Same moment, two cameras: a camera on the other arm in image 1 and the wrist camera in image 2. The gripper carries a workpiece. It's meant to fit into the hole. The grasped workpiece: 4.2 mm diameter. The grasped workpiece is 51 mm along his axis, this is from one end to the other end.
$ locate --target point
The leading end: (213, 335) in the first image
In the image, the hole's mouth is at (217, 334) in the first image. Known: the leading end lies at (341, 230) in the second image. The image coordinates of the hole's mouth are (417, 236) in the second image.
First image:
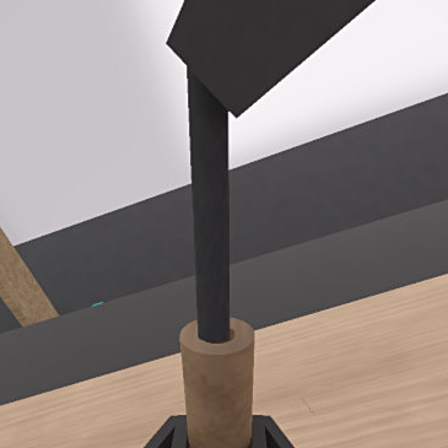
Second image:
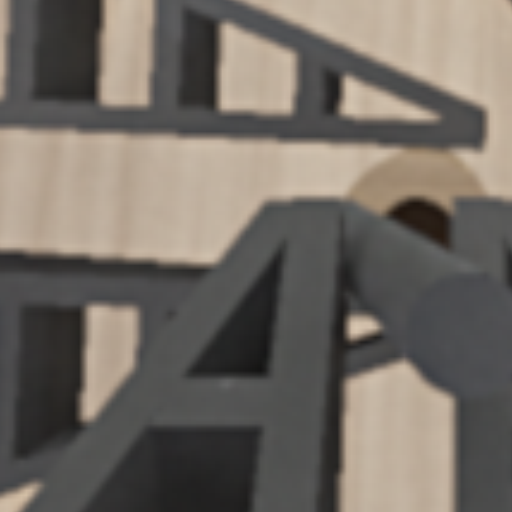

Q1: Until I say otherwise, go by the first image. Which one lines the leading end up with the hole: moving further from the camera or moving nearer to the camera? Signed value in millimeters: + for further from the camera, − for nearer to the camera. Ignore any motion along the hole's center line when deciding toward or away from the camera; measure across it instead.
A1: 4.8
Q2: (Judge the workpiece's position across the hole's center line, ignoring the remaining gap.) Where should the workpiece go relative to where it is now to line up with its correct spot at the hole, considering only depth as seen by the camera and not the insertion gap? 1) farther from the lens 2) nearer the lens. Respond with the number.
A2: 1
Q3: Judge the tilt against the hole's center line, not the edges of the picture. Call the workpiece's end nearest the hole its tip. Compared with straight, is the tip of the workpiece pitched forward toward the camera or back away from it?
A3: The tip is pitched forward toward the camera.
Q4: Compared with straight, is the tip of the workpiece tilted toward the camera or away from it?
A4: The tip is tilted 8° toward the camera.
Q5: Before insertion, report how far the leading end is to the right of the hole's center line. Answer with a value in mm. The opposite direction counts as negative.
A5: -0.5
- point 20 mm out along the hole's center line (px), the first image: (213, 185)
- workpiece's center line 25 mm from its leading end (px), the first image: (208, 112)
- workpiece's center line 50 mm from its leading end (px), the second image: (460, 330)
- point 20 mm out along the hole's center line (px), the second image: (410, 260)
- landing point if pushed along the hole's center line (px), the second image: (343, 228)
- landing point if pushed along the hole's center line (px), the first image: (214, 352)
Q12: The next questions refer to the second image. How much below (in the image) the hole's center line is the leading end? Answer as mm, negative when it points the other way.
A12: -0.5
